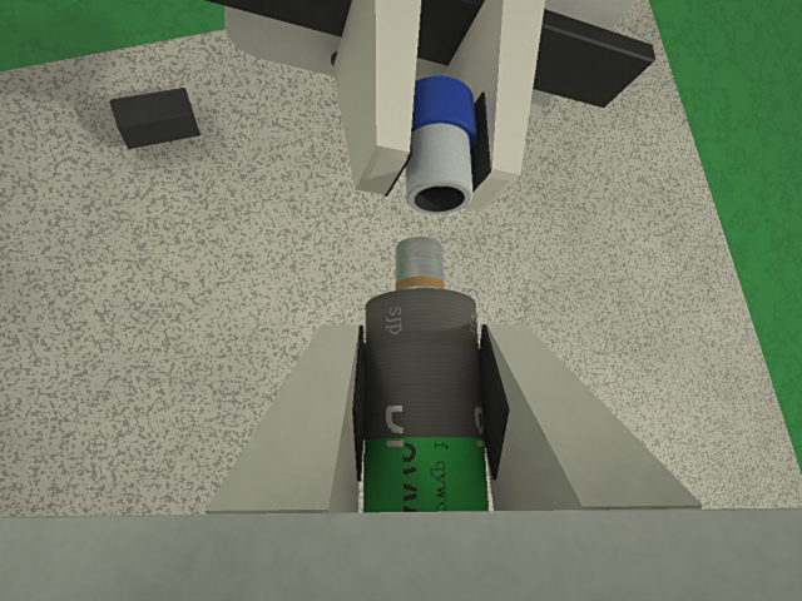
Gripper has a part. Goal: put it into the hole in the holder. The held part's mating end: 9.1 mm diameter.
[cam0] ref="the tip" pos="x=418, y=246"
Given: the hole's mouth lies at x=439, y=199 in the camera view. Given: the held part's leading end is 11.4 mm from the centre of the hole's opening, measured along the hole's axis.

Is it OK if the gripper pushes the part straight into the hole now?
Not yet. Move the part 4 mm right and 2 mm to the far side. Then guide it straight in.
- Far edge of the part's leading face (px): x=419, y=255
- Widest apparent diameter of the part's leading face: 45 px
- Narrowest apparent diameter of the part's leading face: 19 px
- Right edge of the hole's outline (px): x=464, y=198
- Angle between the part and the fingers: 38°
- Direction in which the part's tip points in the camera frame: [-0.01, -0.95, 0.31]
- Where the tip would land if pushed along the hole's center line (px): x=417, y=194
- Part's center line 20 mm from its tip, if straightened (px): x=421, y=348
